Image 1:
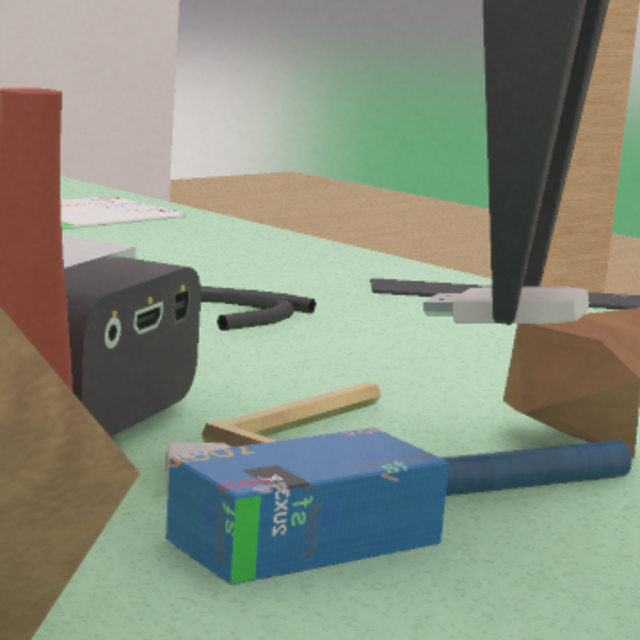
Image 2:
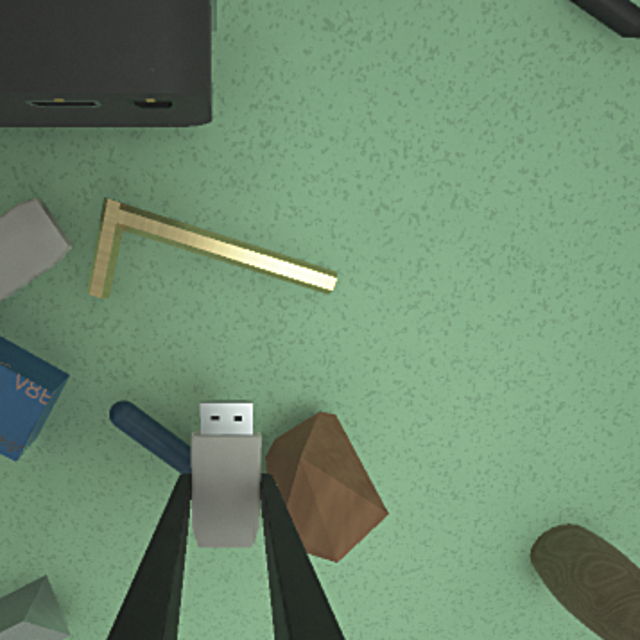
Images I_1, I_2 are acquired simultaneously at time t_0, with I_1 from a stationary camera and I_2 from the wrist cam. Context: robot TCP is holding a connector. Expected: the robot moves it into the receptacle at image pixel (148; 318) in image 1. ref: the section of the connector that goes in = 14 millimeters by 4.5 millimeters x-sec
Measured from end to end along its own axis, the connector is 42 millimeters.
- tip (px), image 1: [430, 305]
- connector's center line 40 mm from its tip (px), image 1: [575, 305]
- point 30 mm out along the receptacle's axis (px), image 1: [245, 335]
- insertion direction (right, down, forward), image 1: [-0.88, -0.15, 0.44]
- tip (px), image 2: [226, 401]
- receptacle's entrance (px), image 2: [65, 104]
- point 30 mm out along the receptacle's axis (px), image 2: [79, 243]
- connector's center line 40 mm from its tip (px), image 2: [225, 537]
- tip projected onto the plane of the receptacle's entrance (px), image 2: [226, 97]
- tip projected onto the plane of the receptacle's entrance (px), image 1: [207, 271]

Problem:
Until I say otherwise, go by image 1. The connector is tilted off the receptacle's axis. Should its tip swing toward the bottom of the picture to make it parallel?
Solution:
no

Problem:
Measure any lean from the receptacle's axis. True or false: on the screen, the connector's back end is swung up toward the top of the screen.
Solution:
True

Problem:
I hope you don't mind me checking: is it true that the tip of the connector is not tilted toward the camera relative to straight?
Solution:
Yes

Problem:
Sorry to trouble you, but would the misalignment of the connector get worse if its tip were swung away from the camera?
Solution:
Yes

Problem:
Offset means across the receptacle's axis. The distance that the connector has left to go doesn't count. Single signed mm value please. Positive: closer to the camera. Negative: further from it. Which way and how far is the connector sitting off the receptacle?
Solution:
-34

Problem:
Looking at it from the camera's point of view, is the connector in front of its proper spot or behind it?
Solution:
behind

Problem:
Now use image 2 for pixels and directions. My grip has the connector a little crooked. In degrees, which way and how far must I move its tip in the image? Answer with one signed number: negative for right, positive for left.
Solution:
2°

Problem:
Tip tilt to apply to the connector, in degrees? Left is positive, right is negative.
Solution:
+2°
